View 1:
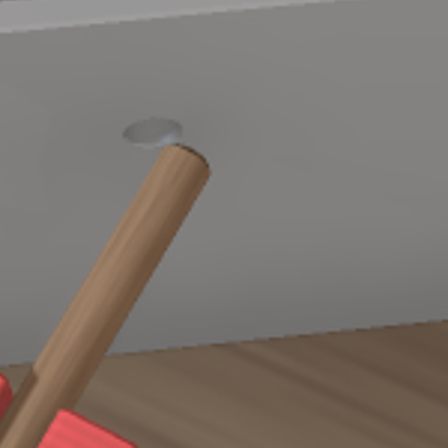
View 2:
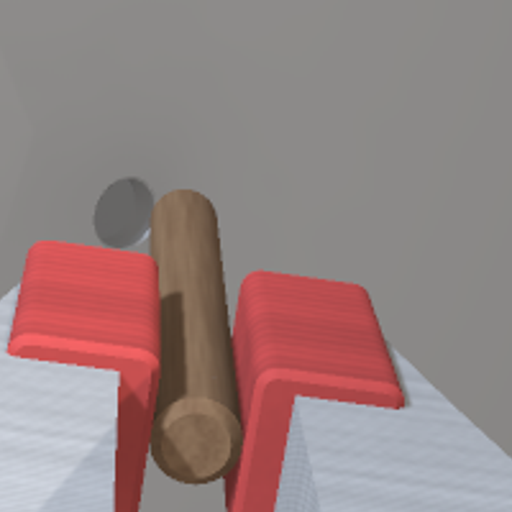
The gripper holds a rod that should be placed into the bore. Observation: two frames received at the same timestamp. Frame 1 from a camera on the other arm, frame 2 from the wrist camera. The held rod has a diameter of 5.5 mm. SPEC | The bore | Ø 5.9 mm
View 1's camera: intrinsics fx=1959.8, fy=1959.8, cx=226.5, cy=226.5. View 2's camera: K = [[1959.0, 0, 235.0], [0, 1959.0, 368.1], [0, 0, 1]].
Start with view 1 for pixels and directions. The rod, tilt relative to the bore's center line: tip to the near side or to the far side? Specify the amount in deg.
Near side, 2°
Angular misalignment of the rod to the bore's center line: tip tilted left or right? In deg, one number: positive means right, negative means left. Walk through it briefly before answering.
Tip at (190, 155)
30 mm back along its center line: (41, 406)
If it were straight, that would be at (221, 436)
The difference has a component of 177.3 px left
At about 10.44 px/mm, that's 177.3 / 10.44 = 17.0 mm
Its back end leans asin(17.0 / 30) = 35° that way, so its tip points right
So: 35
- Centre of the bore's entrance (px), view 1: (153, 132)
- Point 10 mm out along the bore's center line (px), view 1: (162, 221)
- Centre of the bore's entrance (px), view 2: (126, 214)
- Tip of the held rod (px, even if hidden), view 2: (183, 219)
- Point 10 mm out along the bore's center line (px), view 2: (196, 247)
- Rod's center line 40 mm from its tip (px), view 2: (193, 388)
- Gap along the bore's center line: 3.2 mm
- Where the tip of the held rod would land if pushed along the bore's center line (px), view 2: (161, 209)
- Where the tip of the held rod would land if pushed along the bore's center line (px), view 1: (187, 127)
